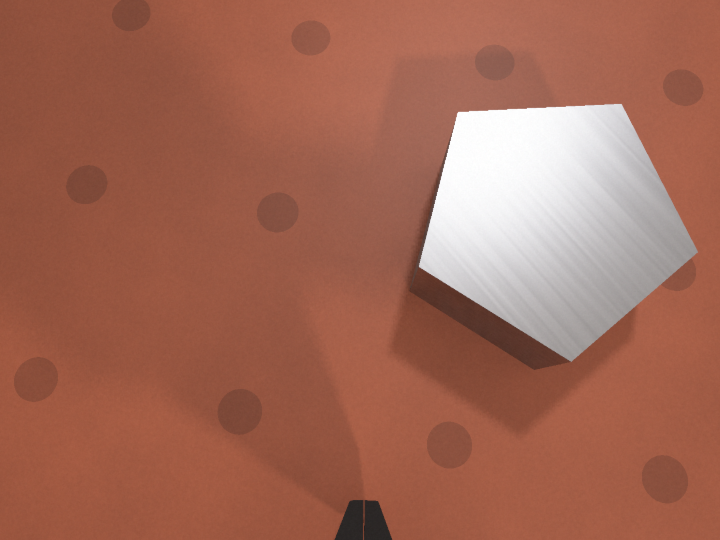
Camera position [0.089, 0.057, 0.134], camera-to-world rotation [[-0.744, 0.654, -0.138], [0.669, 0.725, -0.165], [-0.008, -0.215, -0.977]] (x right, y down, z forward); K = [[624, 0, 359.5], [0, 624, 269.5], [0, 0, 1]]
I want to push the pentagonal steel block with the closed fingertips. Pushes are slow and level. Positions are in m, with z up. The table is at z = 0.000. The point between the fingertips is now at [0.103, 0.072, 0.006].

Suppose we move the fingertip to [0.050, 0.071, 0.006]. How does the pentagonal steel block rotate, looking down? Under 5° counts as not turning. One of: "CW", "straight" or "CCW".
CCW

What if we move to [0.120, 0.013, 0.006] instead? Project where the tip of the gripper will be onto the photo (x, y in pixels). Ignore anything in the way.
[110, 346]
